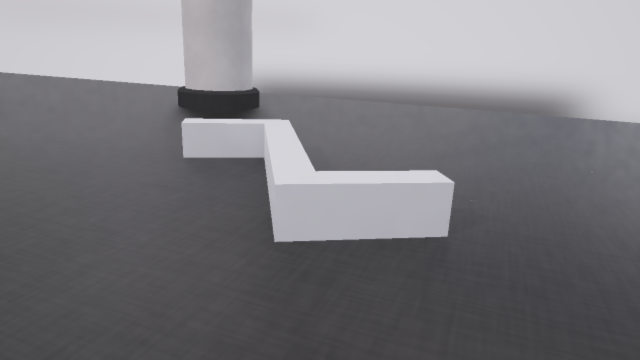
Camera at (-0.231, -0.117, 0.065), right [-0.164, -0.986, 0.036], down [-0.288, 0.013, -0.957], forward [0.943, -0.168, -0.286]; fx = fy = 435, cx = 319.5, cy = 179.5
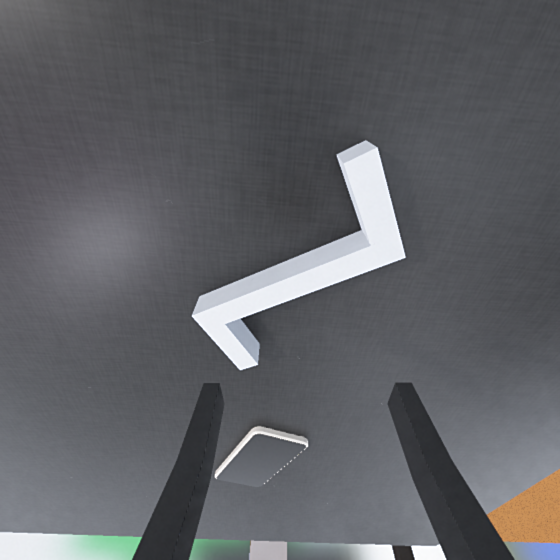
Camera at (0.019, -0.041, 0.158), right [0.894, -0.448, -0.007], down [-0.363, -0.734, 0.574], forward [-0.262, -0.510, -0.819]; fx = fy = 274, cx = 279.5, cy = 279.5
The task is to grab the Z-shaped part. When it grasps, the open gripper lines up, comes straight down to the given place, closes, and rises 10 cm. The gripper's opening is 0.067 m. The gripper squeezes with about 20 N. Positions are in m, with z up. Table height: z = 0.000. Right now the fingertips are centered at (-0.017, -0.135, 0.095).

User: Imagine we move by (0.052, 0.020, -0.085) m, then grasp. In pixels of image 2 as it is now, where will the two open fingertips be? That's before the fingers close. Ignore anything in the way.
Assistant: (307, 214) and (426, 213)

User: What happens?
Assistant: It's held firmly, and lifts cleanly.

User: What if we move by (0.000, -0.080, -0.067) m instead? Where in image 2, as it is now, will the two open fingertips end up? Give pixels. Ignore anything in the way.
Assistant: (297, 367) and (387, 367)

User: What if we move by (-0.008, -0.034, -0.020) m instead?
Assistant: (251, 396) and (378, 396)

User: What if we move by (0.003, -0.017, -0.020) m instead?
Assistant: (254, 372) and (392, 371)

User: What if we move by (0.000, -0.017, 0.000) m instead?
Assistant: (244, 414) and (400, 414)
